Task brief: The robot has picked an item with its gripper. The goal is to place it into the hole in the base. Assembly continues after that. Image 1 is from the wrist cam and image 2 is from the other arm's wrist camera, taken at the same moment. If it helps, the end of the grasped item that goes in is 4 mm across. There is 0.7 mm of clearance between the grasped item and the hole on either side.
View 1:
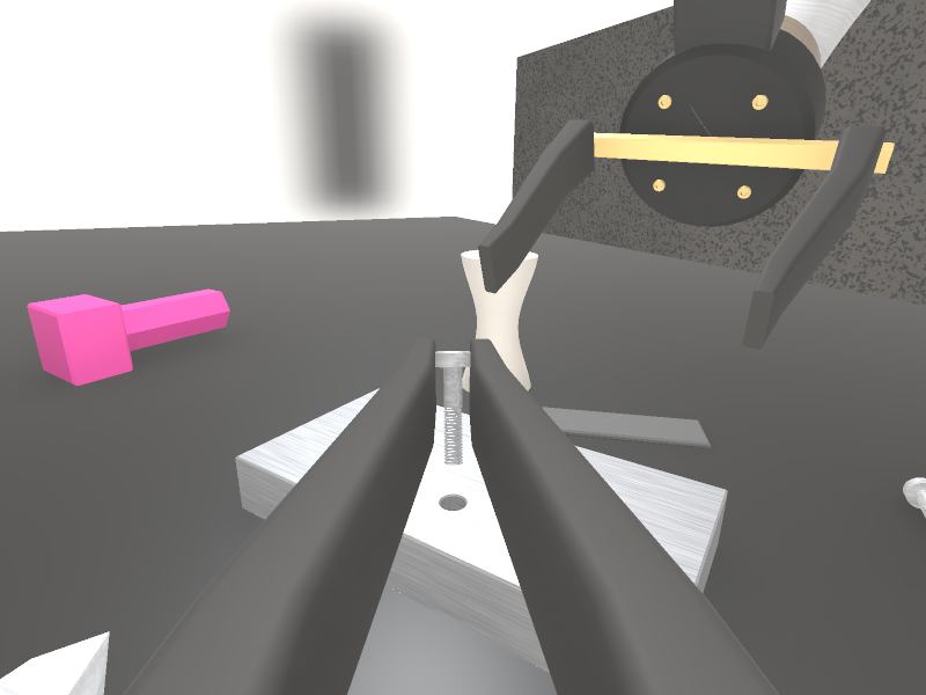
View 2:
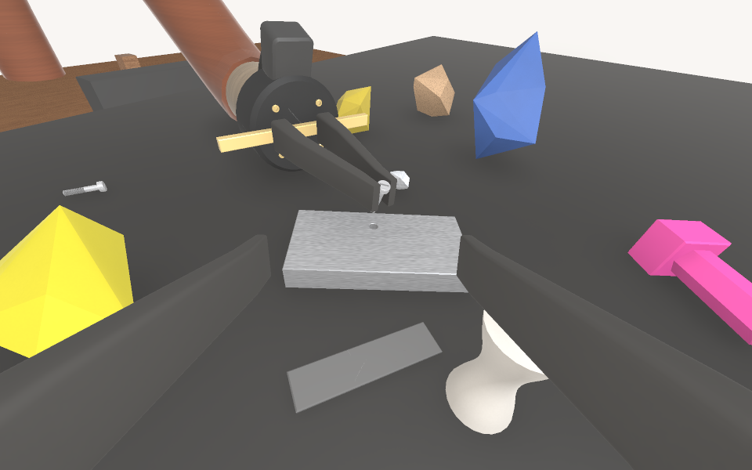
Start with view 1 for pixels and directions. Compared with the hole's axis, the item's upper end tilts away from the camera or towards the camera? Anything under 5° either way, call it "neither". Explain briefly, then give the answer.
If it were straight, the item would be seen about 59° from end-on
It's seen about 79° from end-on
Its upper end leans 79 - 59 = 20° away from the camera, so its tip points towards the camera
Answer: Away
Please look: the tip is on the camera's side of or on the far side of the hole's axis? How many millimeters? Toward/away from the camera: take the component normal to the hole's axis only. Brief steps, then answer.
View 1: tip at (453, 463), hole at (453, 502)
View 2: tip at (372, 210), hole at (373, 226)
Let g be the gap along the axis, d the offset away from view 1's camera, and s the offset to the right in view 1
s ≈ 0.1 mm
In view 1 it looks 7.7 mm out along the axis: 0.82 g + 0.57 d = 7.7
In view 2 it looks 9.6 mm out along the axis: 0.78 g - 0.48 d - 0.39 s = 9.6
Solving: g = 11.0 mm, d = -2.3 mm
Answer: Camera's side, 2.3 mm
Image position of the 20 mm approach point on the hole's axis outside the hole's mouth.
(453, 418)
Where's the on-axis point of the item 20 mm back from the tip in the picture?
(452, 366)
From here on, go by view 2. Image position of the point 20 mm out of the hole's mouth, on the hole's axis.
(376, 199)
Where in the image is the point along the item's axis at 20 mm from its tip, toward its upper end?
(382, 188)
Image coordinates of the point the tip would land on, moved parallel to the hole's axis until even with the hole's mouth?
(371, 224)
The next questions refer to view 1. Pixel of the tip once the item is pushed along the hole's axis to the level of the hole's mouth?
(453, 508)
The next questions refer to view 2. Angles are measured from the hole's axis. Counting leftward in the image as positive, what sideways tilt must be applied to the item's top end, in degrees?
13°
